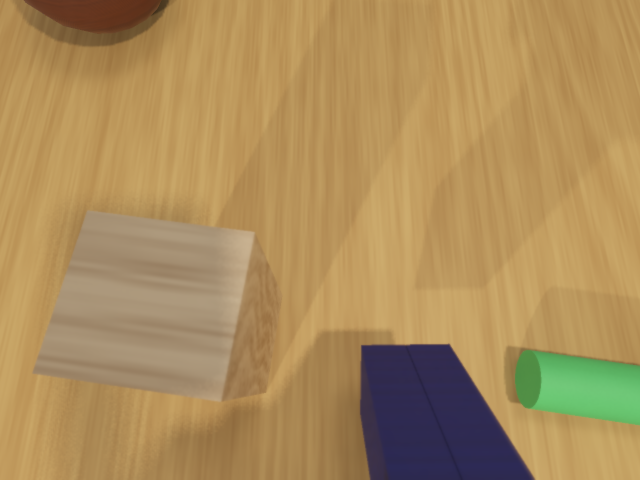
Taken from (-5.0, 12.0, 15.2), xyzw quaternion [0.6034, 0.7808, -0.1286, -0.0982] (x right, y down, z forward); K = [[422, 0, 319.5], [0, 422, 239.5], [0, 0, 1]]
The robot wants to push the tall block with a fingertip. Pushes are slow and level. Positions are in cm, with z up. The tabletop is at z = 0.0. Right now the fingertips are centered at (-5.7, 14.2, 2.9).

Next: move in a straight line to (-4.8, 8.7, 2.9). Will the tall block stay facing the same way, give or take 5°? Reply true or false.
false
